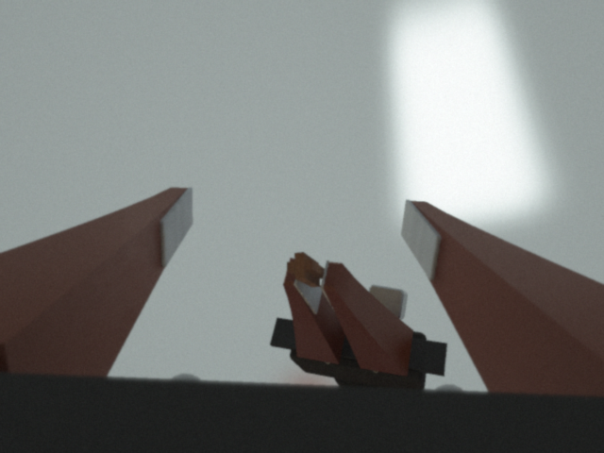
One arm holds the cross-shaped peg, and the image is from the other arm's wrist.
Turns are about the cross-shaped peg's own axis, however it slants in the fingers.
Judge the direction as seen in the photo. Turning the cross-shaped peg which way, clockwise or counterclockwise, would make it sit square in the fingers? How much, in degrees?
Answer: 11° clockwise
